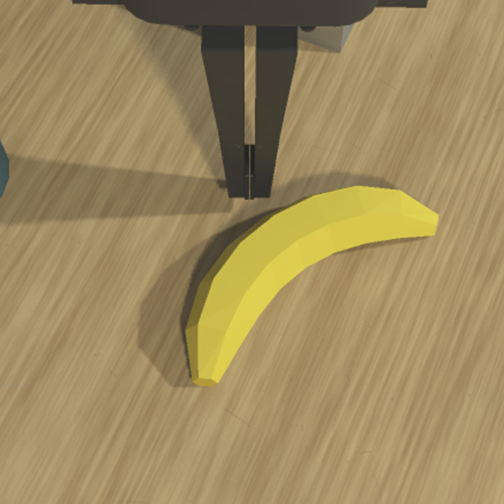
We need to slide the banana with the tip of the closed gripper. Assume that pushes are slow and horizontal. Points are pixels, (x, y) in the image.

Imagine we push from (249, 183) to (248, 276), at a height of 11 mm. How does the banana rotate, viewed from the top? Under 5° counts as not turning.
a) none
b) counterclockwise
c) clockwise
b

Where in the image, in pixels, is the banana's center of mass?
(293, 254)

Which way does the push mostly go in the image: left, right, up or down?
down
